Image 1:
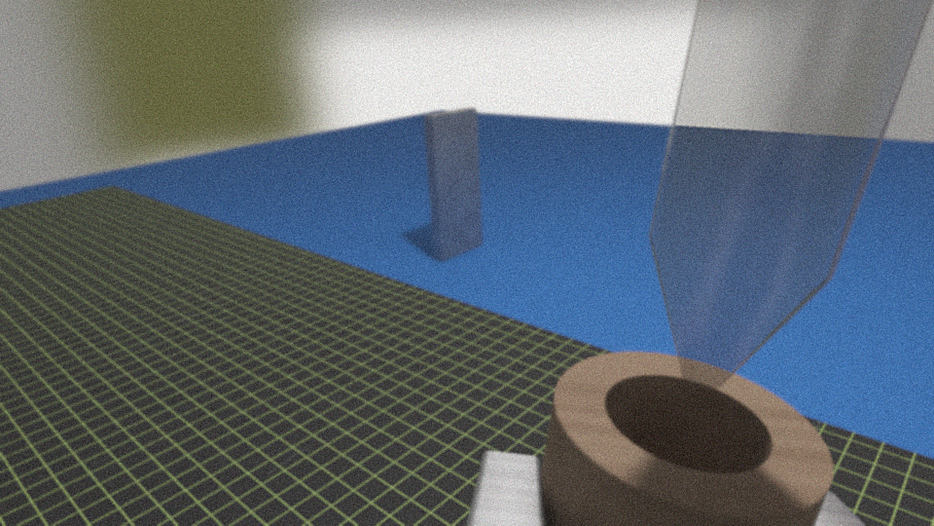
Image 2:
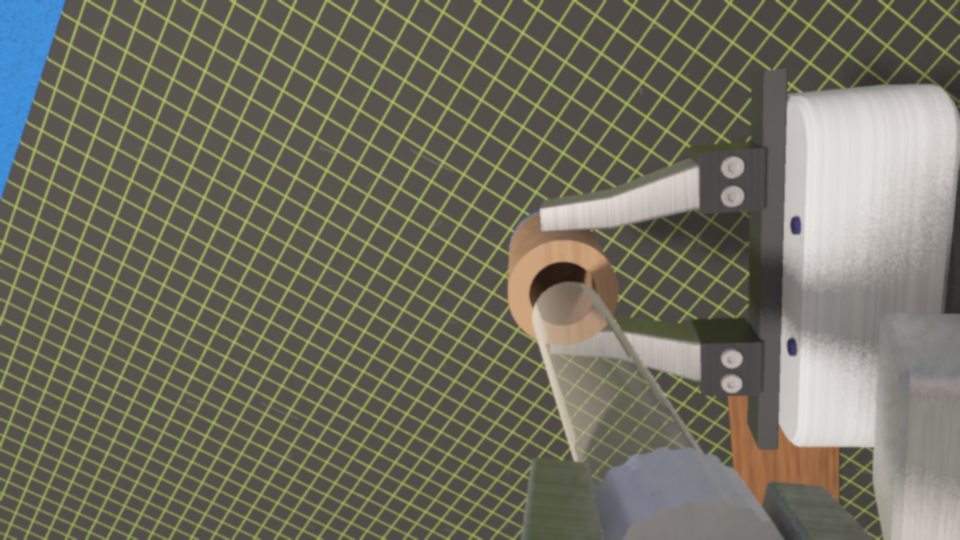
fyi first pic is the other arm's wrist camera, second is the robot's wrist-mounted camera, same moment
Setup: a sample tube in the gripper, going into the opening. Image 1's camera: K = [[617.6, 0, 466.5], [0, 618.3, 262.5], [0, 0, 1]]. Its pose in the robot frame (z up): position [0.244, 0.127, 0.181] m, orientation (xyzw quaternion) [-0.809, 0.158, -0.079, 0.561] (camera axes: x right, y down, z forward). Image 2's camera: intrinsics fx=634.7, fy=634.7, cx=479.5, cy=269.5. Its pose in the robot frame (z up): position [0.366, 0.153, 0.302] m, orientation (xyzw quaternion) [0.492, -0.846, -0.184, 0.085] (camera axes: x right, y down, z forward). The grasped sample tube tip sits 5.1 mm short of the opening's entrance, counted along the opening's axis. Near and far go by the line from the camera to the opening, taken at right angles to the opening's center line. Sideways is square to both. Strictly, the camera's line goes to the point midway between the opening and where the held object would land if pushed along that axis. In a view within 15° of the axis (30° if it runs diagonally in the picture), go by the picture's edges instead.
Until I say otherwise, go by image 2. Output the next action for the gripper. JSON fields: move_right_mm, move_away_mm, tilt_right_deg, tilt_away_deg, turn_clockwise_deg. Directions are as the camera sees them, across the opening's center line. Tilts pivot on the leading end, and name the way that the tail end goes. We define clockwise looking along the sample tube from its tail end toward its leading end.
{"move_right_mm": 1.2, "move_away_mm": 1.4, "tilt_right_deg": -4, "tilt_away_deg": -2, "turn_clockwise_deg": 0}
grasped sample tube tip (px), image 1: (701, 376)
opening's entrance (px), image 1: (685, 418)
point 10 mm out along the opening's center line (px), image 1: (704, 345)
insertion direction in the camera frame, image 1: [-0.09, 0.93, 0.36]
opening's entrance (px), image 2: (562, 294)
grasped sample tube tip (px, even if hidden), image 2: (558, 295)
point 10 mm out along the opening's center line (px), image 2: (565, 304)
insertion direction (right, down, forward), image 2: [0.05, -0.26, 0.96]
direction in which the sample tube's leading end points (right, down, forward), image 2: [-0.03, -0.28, 0.96]
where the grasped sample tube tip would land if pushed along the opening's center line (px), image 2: (557, 290)
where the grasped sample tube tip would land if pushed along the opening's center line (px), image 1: (692, 412)
